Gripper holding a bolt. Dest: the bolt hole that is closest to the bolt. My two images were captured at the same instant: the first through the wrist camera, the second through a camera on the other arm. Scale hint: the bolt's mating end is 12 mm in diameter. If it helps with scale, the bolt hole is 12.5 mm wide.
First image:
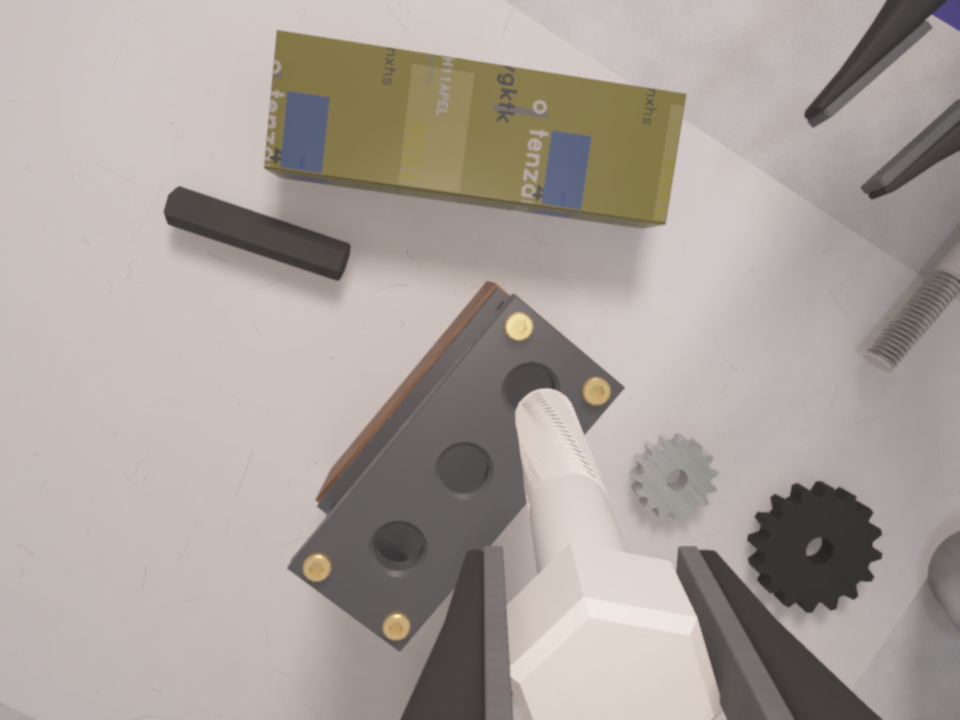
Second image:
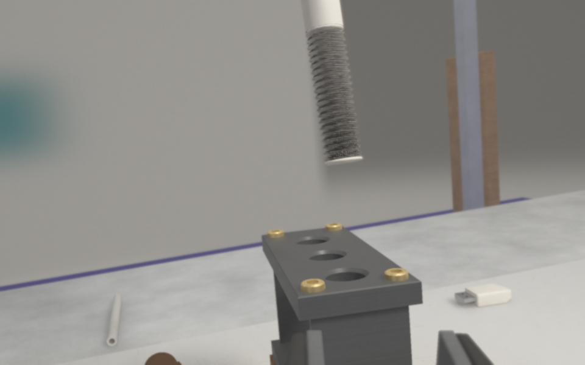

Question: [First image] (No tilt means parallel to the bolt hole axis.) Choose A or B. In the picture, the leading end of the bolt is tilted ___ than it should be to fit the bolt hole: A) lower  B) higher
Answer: B
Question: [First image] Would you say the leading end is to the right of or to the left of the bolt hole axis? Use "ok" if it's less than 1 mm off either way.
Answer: left
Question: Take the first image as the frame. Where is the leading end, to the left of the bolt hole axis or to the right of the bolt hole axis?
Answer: left
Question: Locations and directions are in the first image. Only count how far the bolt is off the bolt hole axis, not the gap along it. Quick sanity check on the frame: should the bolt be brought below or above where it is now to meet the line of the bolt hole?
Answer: Below
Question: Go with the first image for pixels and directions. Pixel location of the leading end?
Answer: (544, 415)
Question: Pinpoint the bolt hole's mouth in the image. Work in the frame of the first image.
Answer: (531, 391)
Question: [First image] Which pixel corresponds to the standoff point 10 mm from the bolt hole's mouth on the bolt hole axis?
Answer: (537, 398)
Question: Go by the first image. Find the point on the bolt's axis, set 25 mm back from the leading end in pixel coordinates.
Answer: (557, 466)
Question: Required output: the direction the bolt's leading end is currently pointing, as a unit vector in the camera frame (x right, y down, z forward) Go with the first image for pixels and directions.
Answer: [0.00, -0.26, 0.96]
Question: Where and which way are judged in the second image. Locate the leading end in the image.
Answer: (343, 162)
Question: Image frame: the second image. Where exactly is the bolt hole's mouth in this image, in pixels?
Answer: (345, 274)
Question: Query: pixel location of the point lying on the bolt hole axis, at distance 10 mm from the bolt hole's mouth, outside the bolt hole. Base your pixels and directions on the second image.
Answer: (342, 242)
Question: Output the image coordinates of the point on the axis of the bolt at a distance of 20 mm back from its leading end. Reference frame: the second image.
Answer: (334, 97)
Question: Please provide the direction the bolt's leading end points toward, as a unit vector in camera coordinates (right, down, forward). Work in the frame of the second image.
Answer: [0.14, 0.99, -0.02]
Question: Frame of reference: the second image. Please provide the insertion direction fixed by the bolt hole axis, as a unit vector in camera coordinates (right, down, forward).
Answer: [0.08, 0.99, 0.12]
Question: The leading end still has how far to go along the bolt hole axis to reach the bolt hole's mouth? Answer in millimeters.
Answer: 34.5 mm
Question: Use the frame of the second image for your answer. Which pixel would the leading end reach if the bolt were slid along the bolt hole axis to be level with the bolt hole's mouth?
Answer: (351, 273)
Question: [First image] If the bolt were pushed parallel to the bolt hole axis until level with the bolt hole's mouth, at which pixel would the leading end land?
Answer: (523, 387)
